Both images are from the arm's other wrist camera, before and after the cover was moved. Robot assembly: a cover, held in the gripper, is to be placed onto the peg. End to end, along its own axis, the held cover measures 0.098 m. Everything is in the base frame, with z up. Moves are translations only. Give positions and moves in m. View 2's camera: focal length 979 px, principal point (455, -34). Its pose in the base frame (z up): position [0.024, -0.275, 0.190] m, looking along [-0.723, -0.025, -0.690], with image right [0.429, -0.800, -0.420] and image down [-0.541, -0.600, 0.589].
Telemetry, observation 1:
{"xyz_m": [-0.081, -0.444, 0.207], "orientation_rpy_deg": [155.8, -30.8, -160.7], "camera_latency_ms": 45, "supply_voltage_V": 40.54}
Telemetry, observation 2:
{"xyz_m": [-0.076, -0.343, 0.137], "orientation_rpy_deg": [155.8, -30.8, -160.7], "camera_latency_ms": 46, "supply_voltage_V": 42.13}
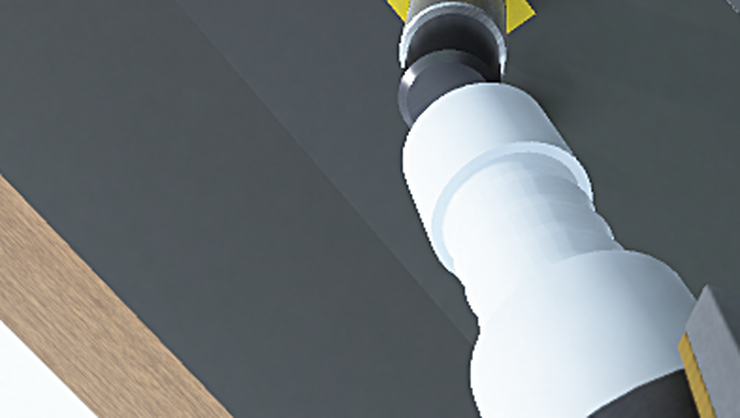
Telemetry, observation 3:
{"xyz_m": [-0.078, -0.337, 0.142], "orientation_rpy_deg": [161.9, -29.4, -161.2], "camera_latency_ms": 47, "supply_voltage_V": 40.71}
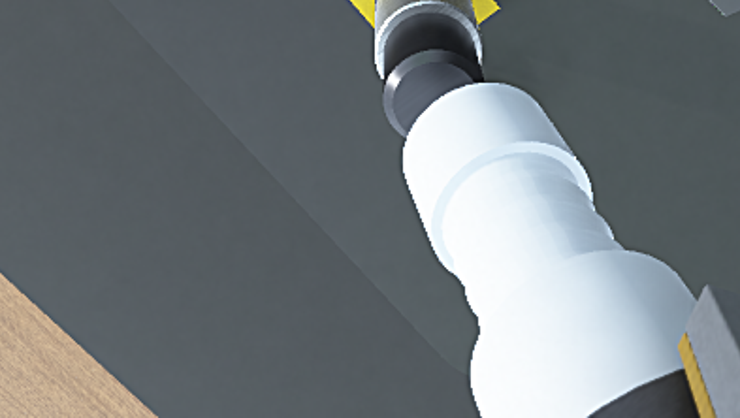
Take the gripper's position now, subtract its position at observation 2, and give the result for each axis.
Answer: [-0.002, 0.006, 0.005]
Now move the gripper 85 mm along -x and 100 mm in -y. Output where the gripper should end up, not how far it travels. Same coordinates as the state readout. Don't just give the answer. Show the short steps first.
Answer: Now at [-0.078, -0.337, 0.142]
Move by [-0.085, -0.100, 0.000]
x: -0.078 - 0.085 = -0.163
y: -0.337 - 0.100 = -0.437
z: 0.142 + 0.000 = 0.142
=> [-0.163, -0.437, 0.142]
